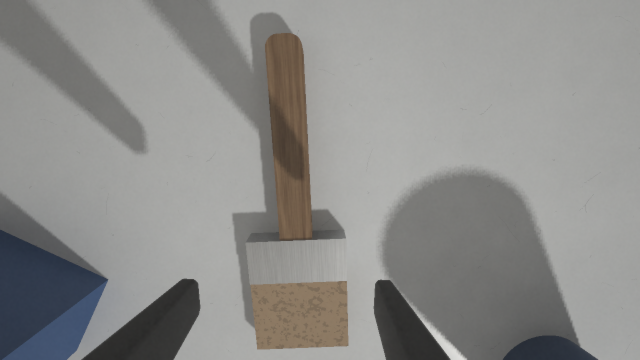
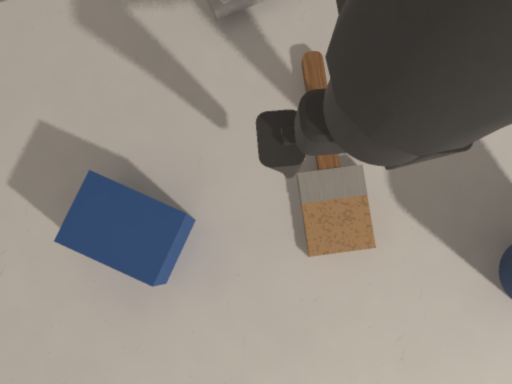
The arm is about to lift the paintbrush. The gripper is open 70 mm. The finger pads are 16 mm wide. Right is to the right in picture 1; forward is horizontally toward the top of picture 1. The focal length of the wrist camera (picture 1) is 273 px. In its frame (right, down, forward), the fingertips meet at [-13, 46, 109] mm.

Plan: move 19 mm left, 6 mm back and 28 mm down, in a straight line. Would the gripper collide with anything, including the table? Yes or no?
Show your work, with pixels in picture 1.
Path of the gripper's tip: [287, 296] to [255, 271]
Height above the table: 56 mm to 28 mm
Nothing is in the way.
Answer: No
